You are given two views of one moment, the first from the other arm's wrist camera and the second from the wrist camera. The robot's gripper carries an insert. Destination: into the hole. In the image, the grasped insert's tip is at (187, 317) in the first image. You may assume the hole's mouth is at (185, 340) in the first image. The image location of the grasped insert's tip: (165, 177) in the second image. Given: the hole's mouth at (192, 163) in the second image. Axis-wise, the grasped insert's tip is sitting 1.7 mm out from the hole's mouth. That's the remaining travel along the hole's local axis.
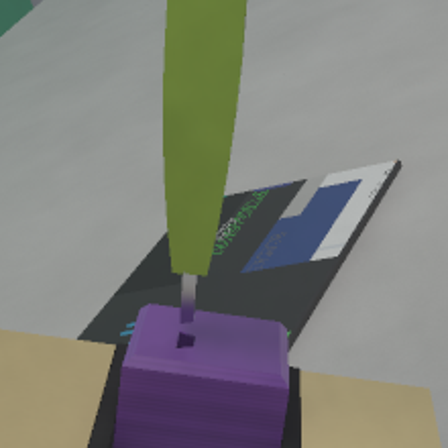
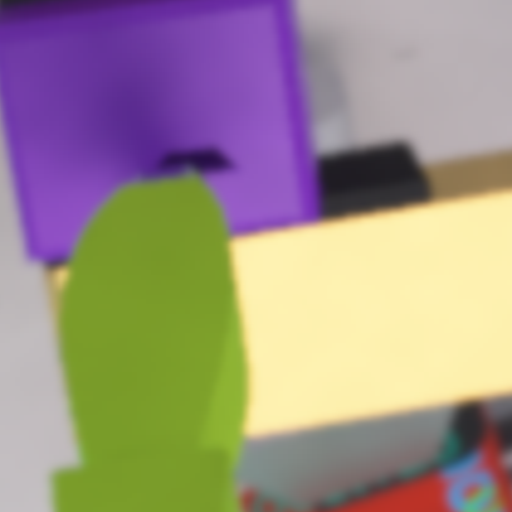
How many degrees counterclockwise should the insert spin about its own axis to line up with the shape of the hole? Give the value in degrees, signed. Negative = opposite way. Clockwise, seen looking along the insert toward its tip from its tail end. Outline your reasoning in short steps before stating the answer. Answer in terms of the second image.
Across its tip, its midline runs from (128, 182) to (203, 171)
Matched to the hole, that would run from (128, 182) to (203, 171)
So it's rolled about 0°
Final answer: 0
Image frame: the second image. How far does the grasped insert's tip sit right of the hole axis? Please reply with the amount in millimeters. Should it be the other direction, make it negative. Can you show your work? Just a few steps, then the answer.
Tip at (165, 177), hole at (192, 163)
Gap along the axis ≈ 1.7 mm
Pushed straight in, it lands at (166, 168)
Its miss has a component of 24.5 px left
Scale that way ≈ 16.26 px/mm
Offset = 24.5 / 16.26 = 1.5 mm
Final answer: -1.5
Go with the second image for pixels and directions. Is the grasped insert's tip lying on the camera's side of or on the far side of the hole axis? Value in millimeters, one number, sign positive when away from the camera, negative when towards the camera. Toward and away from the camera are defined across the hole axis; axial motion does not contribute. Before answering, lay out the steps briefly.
The second image: tip at (165, 177), hole at (192, 163)
The first image: tip at (187, 317), hole at (185, 340)
Let g be the gap along the axis, d the offset away from the second image's camera, and s the offset to the right in the second image
s ≈ -1.5 mm
In the second image it looks 1.0 mm out along the axis: 0.29 g + 0.96 d + 0.01 s = 1.0
In the first image it looks 2.1 mm out along the axis: 0.95 g + 0.08 d - 0.29 s = 2.1
Solving: g = 1.7 mm, d = 0.5 mm
Final answer: 0.5
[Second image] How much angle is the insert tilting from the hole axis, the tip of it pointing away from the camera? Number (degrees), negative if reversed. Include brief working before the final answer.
If it were straight, the insert would be seen about 17° from end-on
It's seen about 20° from end-on
Its tail end leans 20 - 17 = 3° away from the camera, so its tip points towards the camera
Final answer: -3
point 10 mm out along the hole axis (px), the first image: (199, 234)
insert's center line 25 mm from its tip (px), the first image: (206, 38)
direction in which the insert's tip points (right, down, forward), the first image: [-0.08, 0.92, 0.39]
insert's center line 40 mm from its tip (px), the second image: (150, 453)
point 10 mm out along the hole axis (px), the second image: (187, 213)
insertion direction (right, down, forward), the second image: [0.01, -0.52, 0.85]
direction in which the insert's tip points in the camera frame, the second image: [0.00, -0.57, 0.82]
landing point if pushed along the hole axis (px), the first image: (185, 335)
